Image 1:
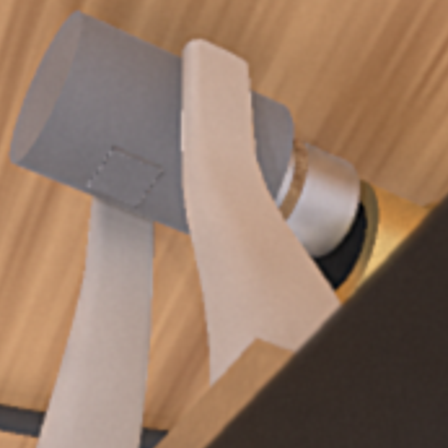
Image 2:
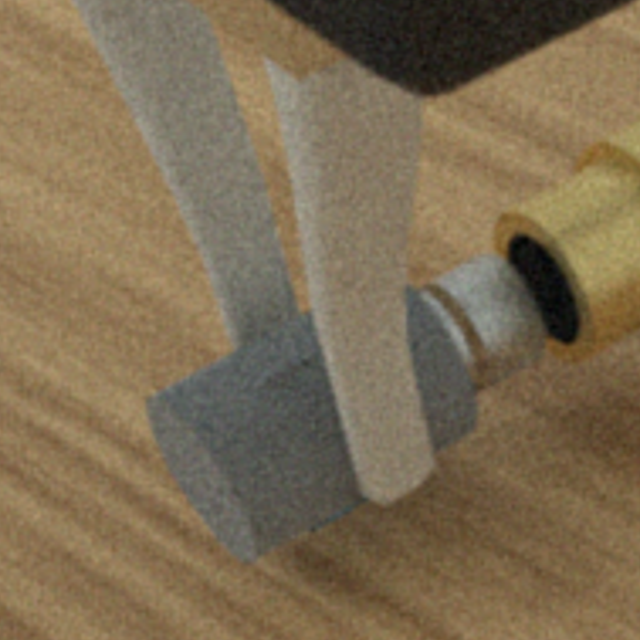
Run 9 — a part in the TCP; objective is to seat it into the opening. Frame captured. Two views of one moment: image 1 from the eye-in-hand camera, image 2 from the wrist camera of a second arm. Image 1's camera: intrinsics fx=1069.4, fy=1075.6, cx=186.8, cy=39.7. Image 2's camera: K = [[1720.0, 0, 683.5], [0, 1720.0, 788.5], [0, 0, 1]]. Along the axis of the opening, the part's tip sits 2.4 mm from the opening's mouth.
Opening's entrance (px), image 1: (336, 245)
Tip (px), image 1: (331, 209)
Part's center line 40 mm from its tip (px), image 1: (45, 86)
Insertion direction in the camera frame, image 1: [0.87, 0.40, 0.29]
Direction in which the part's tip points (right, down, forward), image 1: [0.87, 0.40, 0.29]
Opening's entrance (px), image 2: (543, 289)
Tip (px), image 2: (512, 306)
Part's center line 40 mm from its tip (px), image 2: (201, 481)
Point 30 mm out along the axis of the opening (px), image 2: (313, 419)
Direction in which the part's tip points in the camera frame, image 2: [0.76, -0.55, 0.36]
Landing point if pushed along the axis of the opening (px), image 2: (529, 296)
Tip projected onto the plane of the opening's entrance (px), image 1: (347, 216)

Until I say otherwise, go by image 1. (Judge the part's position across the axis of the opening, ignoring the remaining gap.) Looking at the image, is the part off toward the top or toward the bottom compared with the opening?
It's off toward the top of the image.

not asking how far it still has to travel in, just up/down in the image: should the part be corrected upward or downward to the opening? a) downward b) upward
a

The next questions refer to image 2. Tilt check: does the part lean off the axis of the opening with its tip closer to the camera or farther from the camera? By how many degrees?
0°
